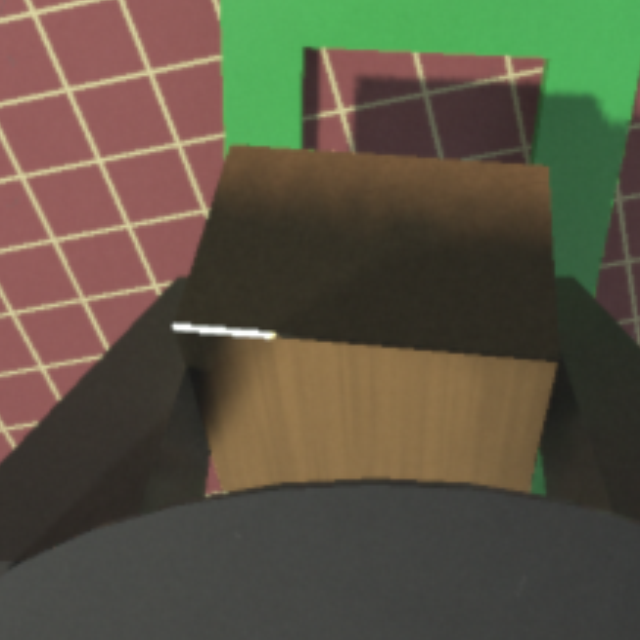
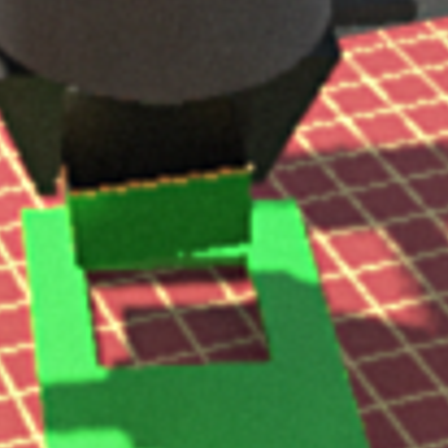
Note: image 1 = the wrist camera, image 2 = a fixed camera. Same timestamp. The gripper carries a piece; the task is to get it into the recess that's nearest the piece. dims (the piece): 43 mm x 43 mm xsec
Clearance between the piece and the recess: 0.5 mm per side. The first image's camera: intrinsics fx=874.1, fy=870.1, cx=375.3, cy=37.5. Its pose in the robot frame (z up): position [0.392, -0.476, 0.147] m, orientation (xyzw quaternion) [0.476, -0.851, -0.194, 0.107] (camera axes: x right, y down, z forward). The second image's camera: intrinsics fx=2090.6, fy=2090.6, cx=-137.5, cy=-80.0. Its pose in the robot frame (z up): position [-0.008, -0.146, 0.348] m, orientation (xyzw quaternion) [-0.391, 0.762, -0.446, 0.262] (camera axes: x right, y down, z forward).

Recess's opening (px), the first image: (417, 156)
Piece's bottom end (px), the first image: (387, 250)
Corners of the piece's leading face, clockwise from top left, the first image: (230, 142), (548, 164), (518, 339), (261, 317)
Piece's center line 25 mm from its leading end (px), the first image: (369, 409)
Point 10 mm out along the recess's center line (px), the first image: (420, 187)
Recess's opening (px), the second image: (174, 308)
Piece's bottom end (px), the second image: (149, 190)
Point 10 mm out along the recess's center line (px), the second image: (175, 277)
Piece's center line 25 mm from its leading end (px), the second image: (144, 124)
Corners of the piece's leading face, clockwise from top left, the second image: (52, 138), (218, 114), (252, 245), (76, 270)
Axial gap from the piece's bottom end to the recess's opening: 33 mm
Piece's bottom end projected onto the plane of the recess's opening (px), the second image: (147, 297)
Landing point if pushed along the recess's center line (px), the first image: (385, 133)
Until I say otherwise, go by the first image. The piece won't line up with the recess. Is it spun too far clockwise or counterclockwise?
It's spun 3° too far counterclockwise.
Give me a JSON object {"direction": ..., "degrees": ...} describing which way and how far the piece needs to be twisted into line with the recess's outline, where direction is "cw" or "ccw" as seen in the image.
{"direction": "cw", "degrees": 3}
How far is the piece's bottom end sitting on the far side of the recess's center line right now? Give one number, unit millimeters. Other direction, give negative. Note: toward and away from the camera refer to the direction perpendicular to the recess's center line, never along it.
-6
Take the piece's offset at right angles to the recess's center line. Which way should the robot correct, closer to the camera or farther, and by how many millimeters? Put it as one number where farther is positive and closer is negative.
+6 mm
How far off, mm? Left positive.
6 mm
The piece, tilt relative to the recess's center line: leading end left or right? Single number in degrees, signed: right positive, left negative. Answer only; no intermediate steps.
7
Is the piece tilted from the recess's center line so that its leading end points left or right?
Right
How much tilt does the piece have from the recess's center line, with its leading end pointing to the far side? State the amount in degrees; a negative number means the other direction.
-14
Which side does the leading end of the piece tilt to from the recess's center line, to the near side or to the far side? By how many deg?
Near side, 14 degrees
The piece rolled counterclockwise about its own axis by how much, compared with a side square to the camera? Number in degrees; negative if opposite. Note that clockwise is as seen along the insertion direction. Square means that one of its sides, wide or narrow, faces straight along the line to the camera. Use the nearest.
4
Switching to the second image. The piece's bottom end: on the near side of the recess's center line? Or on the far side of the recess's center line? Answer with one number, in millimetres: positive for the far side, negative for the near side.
4
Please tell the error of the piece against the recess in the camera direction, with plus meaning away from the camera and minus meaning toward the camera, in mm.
+4 mm
